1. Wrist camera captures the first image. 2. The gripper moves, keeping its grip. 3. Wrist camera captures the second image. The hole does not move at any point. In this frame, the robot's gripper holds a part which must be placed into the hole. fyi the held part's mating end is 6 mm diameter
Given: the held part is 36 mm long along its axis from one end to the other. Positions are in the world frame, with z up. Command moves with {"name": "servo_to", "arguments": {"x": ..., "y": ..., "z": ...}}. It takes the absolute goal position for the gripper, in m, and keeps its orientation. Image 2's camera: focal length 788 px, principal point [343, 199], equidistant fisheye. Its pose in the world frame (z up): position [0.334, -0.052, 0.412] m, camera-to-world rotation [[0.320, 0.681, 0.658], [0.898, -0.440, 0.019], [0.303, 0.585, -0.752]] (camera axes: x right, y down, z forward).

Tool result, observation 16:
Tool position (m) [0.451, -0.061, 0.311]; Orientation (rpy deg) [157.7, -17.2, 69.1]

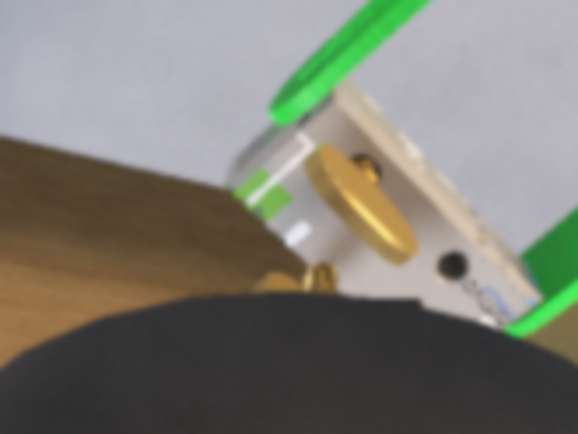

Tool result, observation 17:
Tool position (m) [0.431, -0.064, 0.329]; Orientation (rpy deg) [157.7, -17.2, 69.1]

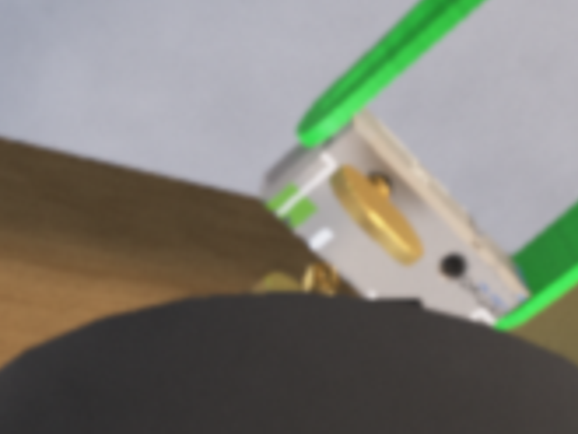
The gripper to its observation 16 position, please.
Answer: {"name": "servo_to", "arguments": {"x": 0.451, "y": -0.061, "z": 0.311}}

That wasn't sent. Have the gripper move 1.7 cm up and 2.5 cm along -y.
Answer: {"name": "servo_to", "arguments": {"x": 0.431, "y": -0.089, "z": 0.346}}
